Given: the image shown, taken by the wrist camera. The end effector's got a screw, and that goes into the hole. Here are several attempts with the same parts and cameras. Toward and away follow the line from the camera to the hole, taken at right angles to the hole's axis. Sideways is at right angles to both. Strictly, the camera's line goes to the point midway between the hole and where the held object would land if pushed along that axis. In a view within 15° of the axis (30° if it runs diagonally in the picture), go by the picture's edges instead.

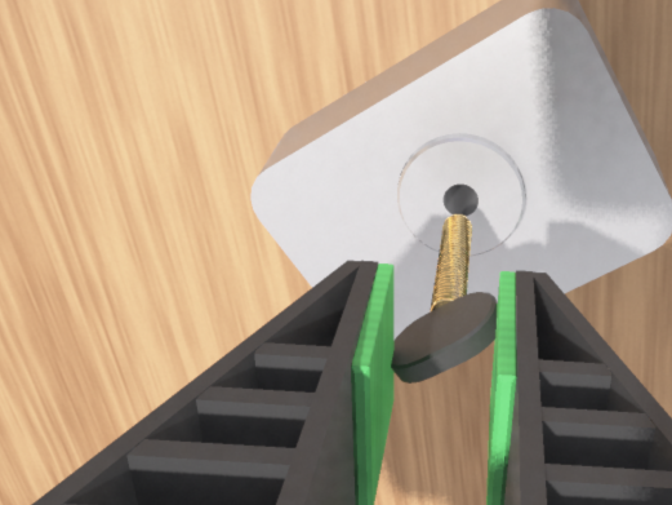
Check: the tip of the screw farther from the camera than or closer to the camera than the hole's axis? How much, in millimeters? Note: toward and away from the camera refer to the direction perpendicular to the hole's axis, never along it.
0.0 mm
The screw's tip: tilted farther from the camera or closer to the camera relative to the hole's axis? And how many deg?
0 degrees
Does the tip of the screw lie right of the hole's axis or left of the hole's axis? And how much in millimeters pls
0.0 mm
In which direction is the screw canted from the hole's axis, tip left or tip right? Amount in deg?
0 degrees
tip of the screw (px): (457, 227)
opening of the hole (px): (460, 200)

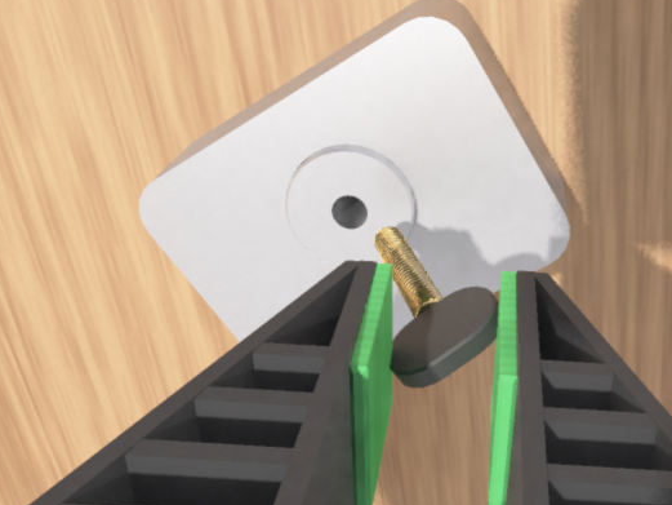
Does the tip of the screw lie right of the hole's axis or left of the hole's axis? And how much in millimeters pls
right, 6.0 mm
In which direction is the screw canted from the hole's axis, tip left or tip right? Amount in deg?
left, 19 degrees
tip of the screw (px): (388, 239)
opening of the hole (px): (349, 212)

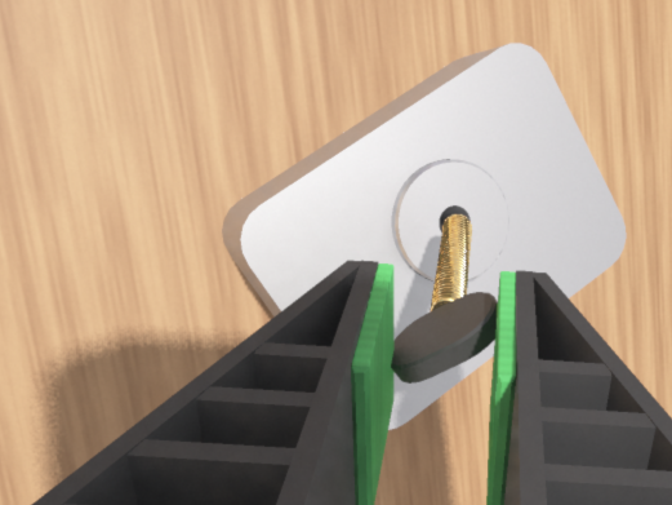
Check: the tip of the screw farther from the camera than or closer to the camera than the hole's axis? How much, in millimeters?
closer, 4.2 mm
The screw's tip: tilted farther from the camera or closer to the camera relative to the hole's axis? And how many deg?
farther, 22 degrees
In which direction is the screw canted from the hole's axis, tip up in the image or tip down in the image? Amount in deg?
up, 26 degrees
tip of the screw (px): (457, 227)
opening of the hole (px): (454, 222)

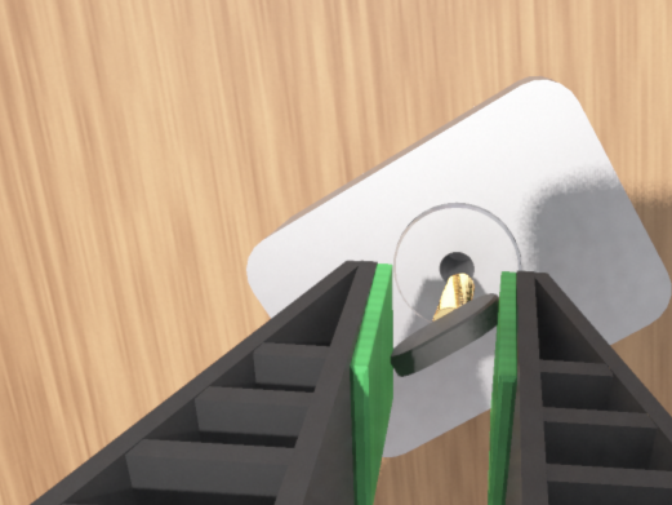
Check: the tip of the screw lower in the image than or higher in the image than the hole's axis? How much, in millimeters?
lower, 1.4 mm
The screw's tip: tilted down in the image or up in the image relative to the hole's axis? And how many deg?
down, 4 degrees
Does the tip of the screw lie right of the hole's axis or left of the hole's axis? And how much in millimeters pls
right, 0.6 mm
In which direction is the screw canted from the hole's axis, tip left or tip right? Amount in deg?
right, 1 degree
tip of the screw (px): (460, 287)
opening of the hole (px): (456, 269)

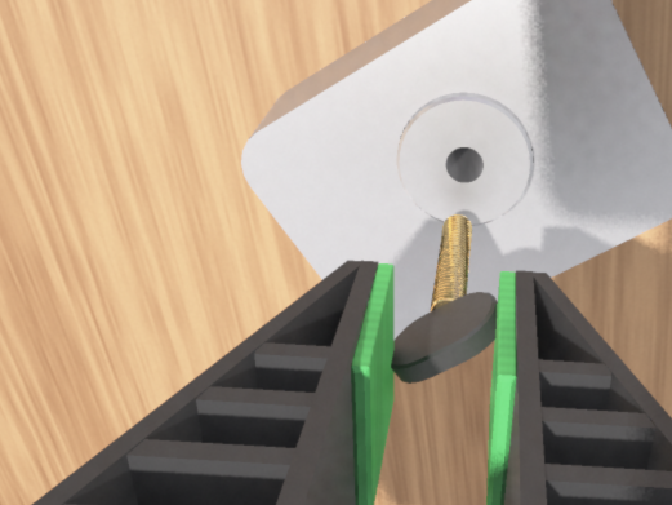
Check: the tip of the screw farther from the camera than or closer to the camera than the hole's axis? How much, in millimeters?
farther, 7.0 mm
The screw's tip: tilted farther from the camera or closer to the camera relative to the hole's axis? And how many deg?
0 degrees
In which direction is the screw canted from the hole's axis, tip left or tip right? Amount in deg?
0 degrees
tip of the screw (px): (457, 227)
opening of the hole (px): (464, 165)

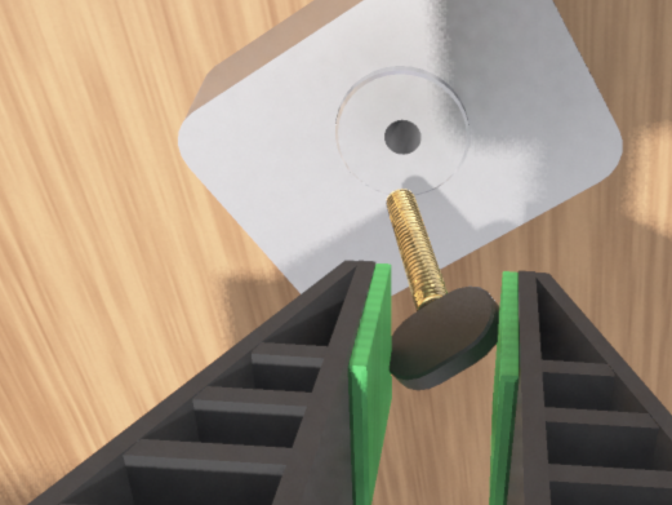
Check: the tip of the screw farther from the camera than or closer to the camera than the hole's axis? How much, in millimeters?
farther, 4.2 mm
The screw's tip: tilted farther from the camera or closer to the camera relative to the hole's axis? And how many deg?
closer, 5 degrees
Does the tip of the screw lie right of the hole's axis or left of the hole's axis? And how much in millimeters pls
left, 0.4 mm
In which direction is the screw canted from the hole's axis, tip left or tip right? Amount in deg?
left, 10 degrees
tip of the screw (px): (400, 201)
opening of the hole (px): (402, 137)

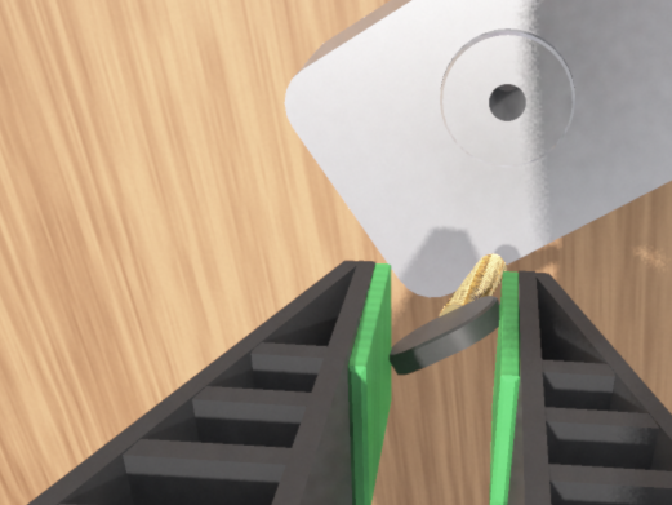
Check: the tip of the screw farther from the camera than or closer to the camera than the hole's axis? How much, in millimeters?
farther, 19.4 mm
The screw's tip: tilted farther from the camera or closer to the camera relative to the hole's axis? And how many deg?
farther, 10 degrees
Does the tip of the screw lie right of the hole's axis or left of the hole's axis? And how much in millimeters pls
left, 1.5 mm
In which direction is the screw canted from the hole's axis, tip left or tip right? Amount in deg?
right, 10 degrees
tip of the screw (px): (492, 267)
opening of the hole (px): (507, 102)

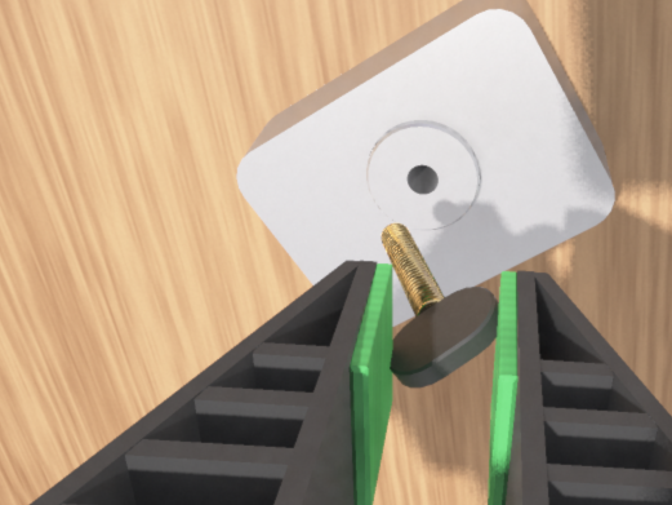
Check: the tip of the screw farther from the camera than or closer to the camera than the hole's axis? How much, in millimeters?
closer, 2.5 mm
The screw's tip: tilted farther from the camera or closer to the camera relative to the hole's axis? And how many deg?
farther, 6 degrees
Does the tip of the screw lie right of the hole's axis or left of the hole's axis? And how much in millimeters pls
left, 2.0 mm
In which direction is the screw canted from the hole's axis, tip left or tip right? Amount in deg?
left, 17 degrees
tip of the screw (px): (395, 235)
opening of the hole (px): (422, 179)
